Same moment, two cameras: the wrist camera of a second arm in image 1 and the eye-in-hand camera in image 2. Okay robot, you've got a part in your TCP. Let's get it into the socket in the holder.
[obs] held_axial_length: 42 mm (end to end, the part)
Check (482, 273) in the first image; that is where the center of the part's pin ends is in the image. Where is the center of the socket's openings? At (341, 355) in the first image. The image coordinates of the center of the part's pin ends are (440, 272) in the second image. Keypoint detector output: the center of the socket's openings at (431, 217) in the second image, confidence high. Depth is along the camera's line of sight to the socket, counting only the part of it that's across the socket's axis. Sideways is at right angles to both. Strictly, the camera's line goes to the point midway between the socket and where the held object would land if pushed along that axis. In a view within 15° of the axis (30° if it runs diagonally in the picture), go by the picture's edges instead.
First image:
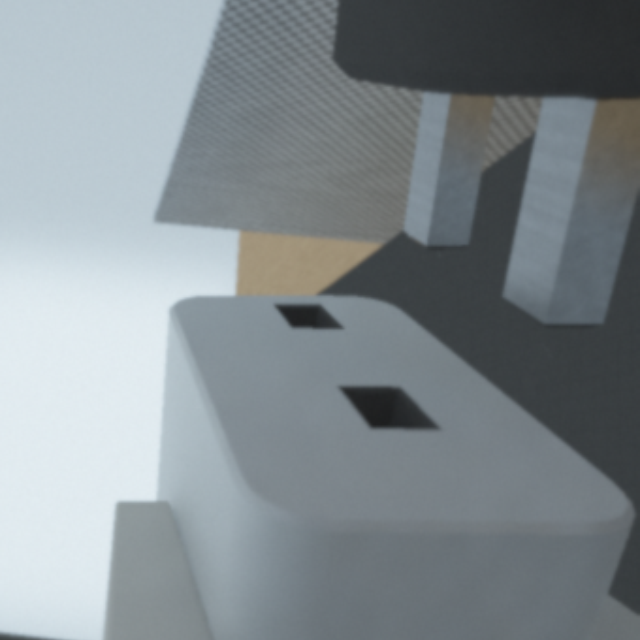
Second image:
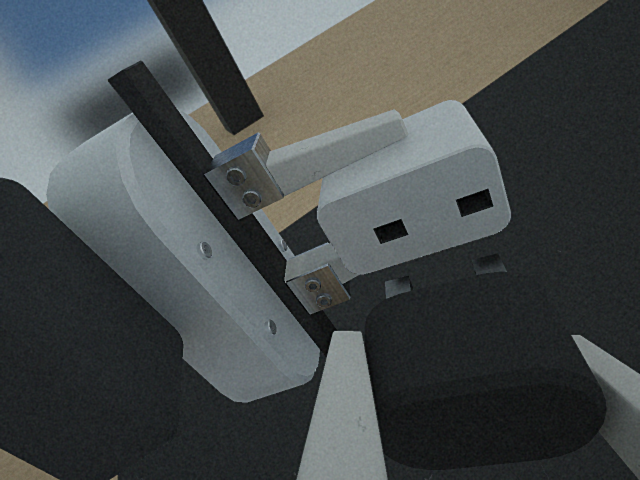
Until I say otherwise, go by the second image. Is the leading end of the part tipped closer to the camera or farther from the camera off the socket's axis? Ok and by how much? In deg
Farther, 2°

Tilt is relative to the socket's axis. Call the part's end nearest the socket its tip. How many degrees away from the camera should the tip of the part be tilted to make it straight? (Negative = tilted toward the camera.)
-2°

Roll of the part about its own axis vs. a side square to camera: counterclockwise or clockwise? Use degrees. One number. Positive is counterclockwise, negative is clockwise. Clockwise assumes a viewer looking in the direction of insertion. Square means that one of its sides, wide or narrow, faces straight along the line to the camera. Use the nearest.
3

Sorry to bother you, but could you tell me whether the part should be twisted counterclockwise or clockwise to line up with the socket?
Counterclockwise

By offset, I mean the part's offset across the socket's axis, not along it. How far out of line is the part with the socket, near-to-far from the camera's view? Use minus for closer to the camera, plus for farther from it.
+10.8 mm

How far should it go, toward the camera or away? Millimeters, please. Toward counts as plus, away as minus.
+10.8 mm

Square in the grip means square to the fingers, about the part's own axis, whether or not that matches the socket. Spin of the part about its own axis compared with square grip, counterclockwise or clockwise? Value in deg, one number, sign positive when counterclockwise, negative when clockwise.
23
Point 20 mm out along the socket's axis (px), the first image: (375, 147)
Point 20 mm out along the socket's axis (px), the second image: (444, 268)
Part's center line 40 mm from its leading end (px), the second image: (477, 420)
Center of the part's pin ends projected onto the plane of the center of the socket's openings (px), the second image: (435, 250)
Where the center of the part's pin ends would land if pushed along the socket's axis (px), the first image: (461, 364)
